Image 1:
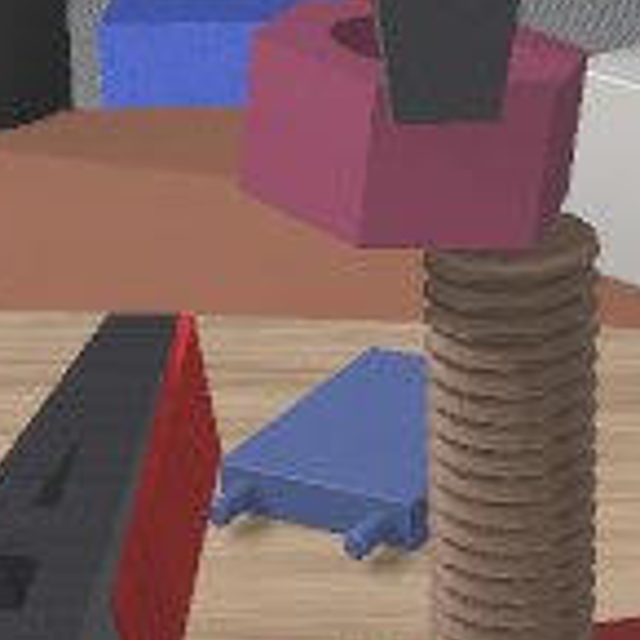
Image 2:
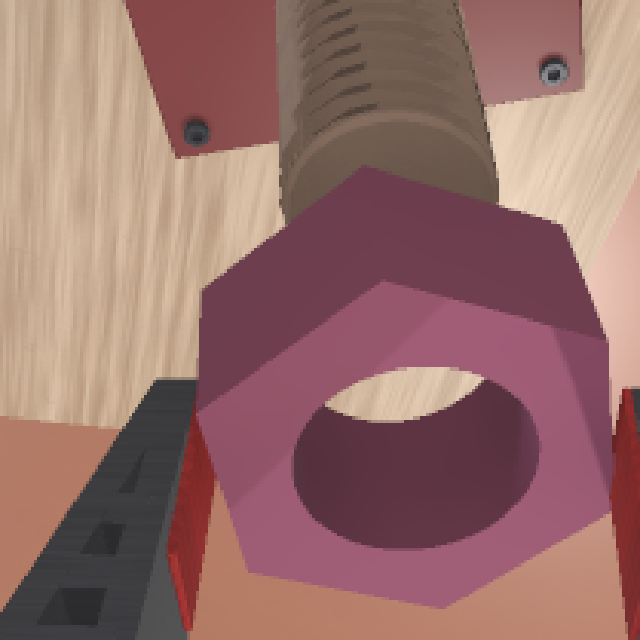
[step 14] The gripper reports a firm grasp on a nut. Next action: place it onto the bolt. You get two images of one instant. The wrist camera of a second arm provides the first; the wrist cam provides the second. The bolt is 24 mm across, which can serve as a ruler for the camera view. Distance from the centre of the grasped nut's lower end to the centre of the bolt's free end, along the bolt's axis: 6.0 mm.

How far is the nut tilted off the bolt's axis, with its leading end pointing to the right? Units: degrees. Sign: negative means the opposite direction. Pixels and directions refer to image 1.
-8
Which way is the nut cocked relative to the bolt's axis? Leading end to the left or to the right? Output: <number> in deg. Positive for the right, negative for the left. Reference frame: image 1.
-8
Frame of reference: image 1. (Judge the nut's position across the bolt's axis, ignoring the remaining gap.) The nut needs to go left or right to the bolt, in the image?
Right
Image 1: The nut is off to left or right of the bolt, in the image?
Left
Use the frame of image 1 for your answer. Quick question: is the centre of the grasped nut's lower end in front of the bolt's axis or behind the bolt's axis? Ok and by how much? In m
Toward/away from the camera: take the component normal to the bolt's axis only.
0.0018 m in front
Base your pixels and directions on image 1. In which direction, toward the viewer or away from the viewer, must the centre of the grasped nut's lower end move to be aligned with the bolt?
Away
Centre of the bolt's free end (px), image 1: (510,231)
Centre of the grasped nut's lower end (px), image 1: (407,194)
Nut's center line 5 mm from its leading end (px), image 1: (411,157)
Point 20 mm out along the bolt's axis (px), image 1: (510,84)
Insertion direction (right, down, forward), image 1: [0.00, 0.93, 0.38]
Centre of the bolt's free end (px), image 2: (391,207)
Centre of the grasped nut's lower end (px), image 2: (395,338)
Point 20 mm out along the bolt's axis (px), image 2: (407,340)
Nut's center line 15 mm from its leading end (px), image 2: (410,427)
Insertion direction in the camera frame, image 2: [-0.05, -0.72, 0.69]
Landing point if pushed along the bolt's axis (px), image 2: (391,301)
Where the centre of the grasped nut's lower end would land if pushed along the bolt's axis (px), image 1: (408,237)
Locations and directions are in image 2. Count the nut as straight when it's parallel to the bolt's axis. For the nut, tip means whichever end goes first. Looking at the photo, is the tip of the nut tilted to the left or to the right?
To the left.
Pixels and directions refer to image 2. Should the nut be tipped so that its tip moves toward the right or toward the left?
Its tip should move toward the right.
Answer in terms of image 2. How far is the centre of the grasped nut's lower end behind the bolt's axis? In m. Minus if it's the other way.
0.0136
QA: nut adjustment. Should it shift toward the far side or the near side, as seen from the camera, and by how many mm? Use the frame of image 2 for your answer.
Near side, 13.6 mm
